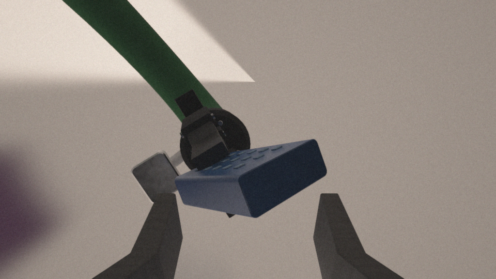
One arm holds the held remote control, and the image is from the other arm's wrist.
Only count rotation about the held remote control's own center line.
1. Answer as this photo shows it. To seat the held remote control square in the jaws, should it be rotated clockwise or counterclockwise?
counterclockwise
